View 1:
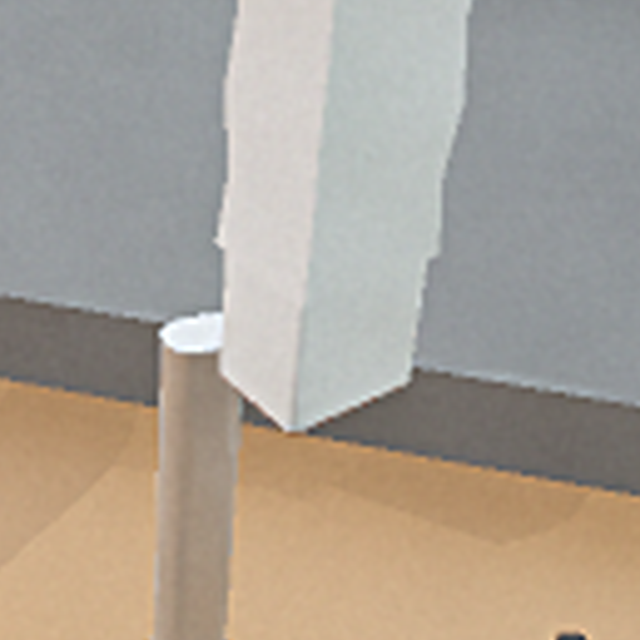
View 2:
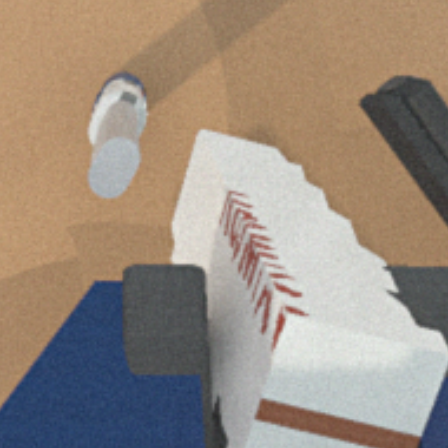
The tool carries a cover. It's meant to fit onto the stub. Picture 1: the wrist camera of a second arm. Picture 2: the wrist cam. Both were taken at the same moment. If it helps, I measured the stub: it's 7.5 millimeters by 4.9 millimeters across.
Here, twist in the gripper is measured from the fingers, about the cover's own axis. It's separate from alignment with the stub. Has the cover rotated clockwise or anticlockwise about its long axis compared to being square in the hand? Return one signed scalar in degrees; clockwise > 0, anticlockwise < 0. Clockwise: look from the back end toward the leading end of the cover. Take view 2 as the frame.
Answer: 14

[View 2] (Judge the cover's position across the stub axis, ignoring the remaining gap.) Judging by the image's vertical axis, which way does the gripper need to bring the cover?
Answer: Up

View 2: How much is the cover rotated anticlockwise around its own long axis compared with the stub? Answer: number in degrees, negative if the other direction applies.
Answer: 14

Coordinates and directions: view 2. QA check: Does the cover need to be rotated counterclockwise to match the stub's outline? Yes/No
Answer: No

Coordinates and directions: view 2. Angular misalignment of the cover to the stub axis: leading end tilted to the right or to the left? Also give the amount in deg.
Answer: 1° left

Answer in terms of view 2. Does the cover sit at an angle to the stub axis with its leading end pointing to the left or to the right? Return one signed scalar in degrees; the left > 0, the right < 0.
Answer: 1

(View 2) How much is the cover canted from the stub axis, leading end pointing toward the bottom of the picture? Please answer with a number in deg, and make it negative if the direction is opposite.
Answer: -1

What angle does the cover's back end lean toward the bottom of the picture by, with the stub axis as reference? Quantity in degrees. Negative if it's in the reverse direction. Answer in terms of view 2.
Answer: 1
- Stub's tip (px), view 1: (204, 332)
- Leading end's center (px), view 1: (313, 380)
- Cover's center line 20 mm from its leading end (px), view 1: (336, 161)
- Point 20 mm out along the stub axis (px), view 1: (215, 121)
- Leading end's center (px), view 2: (224, 189)
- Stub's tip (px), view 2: (114, 167)
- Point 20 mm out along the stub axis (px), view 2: (111, 200)
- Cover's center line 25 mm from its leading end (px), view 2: (248, 241)
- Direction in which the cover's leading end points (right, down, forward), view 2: [0.00, -0.34, 0.94]
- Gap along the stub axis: 2.6 mm
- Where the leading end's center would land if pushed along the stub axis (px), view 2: (222, 185)
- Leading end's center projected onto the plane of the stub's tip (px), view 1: (311, 405)

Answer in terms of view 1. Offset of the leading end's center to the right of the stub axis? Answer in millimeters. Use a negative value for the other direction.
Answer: 9.3

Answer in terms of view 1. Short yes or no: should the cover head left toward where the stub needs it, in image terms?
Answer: Yes
